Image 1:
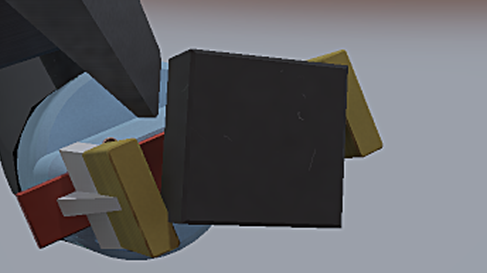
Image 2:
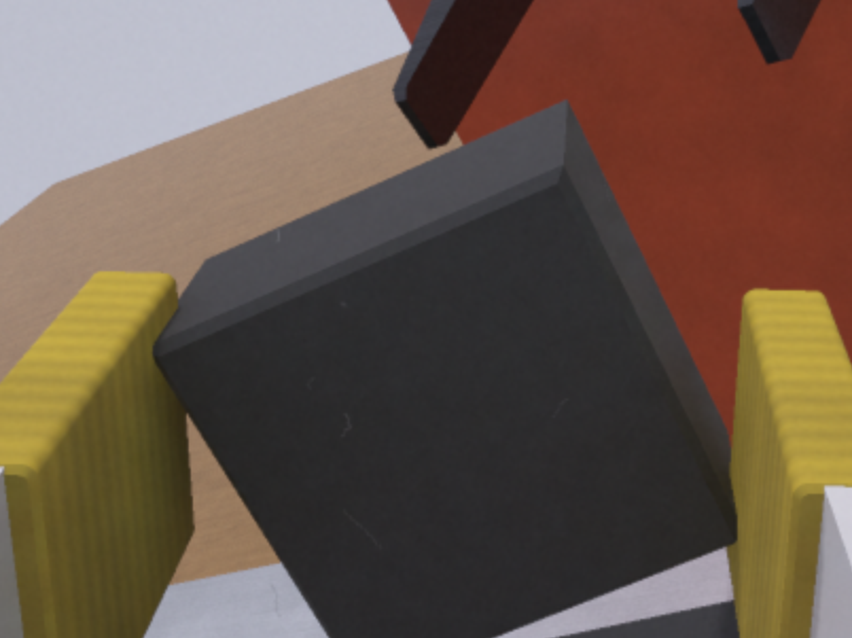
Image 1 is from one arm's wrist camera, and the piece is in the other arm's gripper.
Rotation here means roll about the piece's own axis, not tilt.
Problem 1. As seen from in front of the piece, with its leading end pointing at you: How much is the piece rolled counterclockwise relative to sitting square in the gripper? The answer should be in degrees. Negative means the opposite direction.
-26.5
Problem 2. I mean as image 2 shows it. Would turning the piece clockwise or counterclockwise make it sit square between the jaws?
clockwise
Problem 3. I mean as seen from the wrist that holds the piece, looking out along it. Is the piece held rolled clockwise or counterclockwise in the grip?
counterclockwise
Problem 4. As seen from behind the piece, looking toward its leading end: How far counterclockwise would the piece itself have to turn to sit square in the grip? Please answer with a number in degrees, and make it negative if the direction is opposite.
-26.5
